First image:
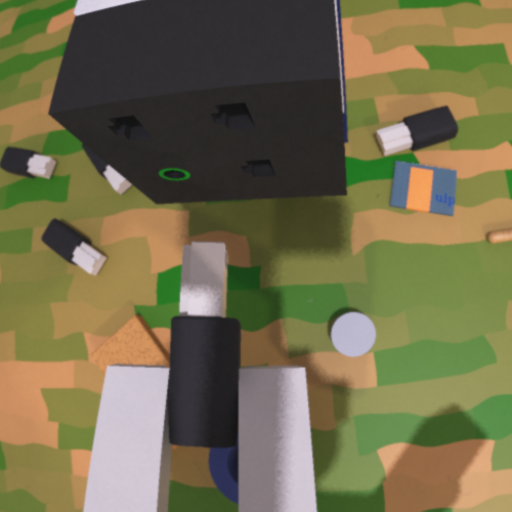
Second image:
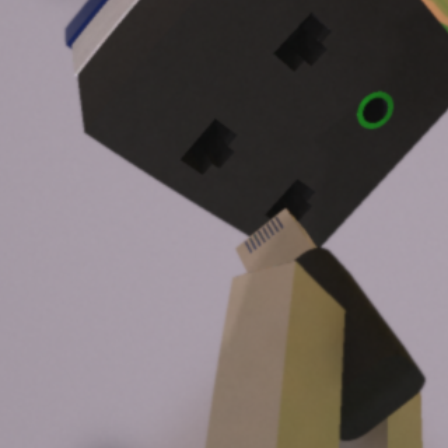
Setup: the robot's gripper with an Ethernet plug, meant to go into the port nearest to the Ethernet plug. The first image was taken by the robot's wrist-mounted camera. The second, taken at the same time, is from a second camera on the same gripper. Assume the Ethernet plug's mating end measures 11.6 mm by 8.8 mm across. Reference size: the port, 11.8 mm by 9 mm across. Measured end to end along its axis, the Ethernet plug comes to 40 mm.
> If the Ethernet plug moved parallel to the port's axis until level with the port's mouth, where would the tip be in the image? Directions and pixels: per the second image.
x=223, y=156
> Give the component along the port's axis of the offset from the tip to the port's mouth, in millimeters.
30.8
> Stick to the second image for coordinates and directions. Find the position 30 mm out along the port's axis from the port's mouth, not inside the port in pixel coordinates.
x=250, y=226
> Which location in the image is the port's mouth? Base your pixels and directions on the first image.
x=236, y=117
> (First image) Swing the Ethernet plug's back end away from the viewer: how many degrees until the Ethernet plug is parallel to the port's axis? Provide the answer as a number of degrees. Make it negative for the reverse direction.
0
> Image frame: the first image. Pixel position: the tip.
x=210, y=248
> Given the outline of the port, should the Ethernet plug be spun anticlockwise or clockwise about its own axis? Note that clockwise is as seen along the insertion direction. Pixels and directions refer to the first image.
anticlockwise
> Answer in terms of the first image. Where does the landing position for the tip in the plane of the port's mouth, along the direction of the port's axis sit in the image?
x=218, y=119
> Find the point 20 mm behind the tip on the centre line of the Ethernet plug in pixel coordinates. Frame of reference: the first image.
x=207, y=344
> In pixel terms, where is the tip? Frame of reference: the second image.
x=269, y=237
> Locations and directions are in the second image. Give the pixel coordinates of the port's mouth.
x=208, y=147
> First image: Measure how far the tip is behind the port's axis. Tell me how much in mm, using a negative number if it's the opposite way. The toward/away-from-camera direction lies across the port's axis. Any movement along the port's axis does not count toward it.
1.5
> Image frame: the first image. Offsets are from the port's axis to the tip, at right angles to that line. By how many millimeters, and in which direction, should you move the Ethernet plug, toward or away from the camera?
1.5 mm toward the camera
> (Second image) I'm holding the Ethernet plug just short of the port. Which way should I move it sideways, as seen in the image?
Left.
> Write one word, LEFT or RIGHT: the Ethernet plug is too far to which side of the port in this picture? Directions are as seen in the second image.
RIGHT
